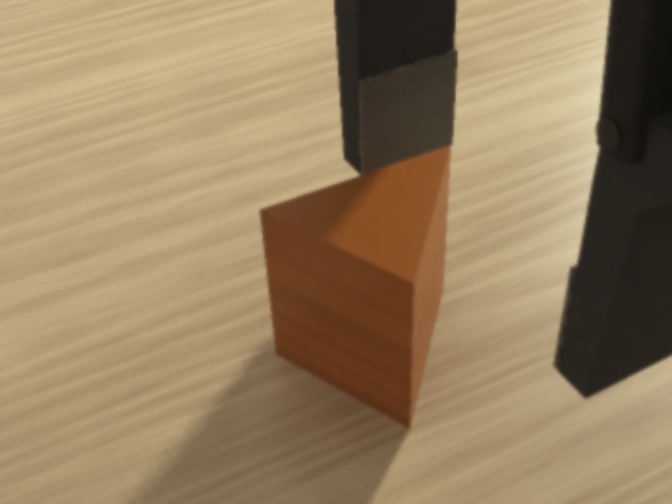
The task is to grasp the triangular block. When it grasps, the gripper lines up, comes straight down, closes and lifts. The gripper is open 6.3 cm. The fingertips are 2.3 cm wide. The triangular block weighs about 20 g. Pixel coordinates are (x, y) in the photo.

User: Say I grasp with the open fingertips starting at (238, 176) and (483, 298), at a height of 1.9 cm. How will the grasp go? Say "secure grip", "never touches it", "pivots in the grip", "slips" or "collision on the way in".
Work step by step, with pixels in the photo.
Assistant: Way in: clear.
The fingers overlap it by 1.8 cm from their tips.
Width at the pads: 2.1 cm
Once gripped, the pads press on it about 25° from head-on.
Weight: about 20 g
Center of mass: (376, 286), 0.9 cm horizontally from the middle of where it's gripped
The pads can hold that.
Answer: secure grip
